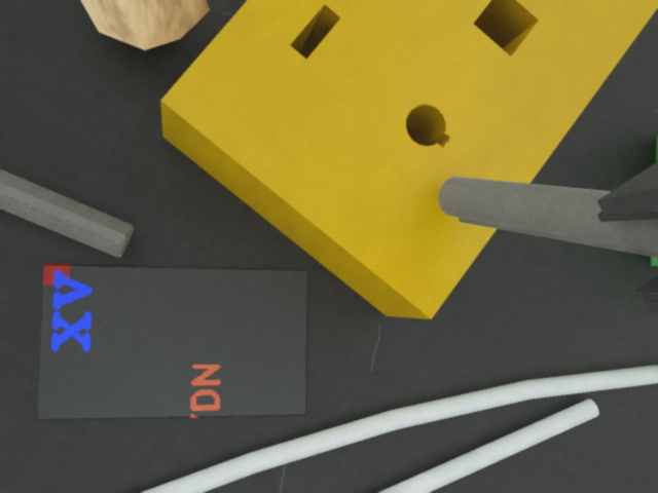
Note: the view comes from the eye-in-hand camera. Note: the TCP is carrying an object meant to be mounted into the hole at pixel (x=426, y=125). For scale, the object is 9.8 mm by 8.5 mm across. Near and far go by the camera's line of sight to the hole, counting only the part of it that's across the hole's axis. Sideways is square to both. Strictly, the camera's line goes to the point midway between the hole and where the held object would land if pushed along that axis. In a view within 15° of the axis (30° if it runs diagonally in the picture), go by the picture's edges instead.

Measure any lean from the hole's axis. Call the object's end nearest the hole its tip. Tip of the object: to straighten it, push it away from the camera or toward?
Away

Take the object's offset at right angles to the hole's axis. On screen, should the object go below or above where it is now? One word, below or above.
above

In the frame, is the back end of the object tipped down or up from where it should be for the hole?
down

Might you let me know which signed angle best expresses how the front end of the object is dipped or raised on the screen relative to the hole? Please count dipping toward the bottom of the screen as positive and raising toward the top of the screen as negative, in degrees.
-18°

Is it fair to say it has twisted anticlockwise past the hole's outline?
No
